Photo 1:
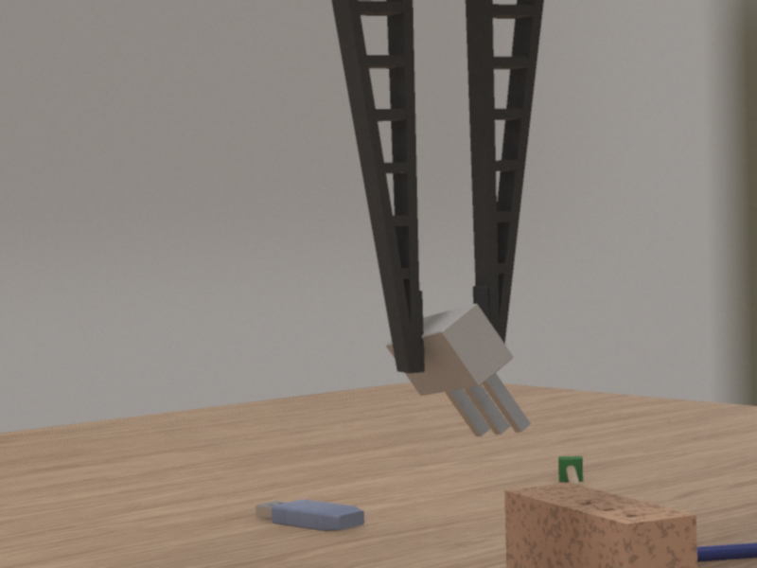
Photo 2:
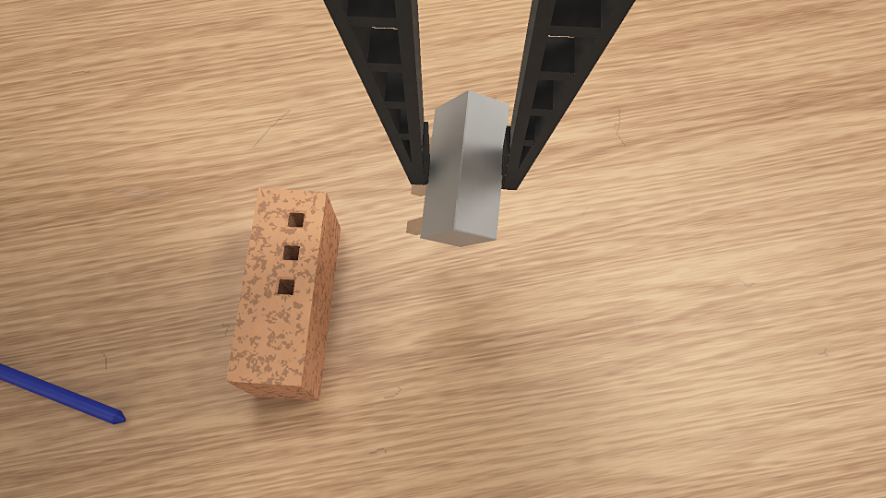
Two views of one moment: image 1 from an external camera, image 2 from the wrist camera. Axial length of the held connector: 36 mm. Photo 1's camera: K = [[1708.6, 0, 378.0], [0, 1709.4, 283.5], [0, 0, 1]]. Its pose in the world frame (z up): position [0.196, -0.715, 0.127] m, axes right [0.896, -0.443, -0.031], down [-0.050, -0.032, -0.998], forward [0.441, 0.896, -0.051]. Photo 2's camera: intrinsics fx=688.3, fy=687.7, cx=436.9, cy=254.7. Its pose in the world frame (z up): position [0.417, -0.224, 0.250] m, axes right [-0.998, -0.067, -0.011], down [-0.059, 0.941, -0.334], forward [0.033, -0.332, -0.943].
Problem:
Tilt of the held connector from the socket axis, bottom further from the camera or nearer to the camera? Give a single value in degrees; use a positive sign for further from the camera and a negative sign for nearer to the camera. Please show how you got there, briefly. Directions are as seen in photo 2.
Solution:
Bottom at (416, 189)
30 mm back along its center line: (470, 169)
If it were straight, that would be at (412, 140)
The difference has a component of 37.3 px nearer to the camera
At about 3.46 px/mm, that's 37.3 / 3.46 = 10.8 mm
Its tail end leans asin(10.8 / 30) = 21° that way, so its bottom points further from the camera
Final answer: +21

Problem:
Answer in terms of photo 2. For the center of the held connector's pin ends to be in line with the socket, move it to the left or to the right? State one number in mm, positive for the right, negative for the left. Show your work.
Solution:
Bottom at (416, 189), socket at (290, 252)
Gap along the axis ≈ 27.9 mm
Pushed straight in, it lands at (419, 224)
Its miss has a component of 131.1 px to the right
Scale that way ≈ 2.98 px/mm
Offset = 131.1 / 2.98 = 44.0 mm
Final answer: -44.0

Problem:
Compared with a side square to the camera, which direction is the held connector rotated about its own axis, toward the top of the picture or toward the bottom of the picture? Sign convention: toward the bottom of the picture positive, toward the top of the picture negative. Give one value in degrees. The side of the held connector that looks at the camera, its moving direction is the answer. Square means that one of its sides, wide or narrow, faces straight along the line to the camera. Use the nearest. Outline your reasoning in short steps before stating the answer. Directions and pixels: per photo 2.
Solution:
Across its bottom, its midline runs from (411, 234) to (421, 145)
Square to the camera, that would run from (432, 232) to (400, 146)
So it's rolled about 31° toward the top of the picture
Final answer: -31

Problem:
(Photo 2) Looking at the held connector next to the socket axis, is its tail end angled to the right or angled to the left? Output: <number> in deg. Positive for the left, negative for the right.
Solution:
-24
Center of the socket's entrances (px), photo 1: (608, 508)
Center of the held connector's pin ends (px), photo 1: (502, 430)
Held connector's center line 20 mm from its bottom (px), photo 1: (461, 371)
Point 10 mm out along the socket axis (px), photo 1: (607, 474)
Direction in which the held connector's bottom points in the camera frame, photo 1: [0.57, 0.81, 0.13]
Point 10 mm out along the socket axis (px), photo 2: (284, 241)
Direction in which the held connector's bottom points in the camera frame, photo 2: [-0.50, 0.10, 0.86]
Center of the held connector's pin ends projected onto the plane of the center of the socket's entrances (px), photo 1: (505, 531)

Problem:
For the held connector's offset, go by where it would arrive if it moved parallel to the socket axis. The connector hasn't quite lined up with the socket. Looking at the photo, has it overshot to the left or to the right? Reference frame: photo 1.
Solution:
It has overshot to the left.
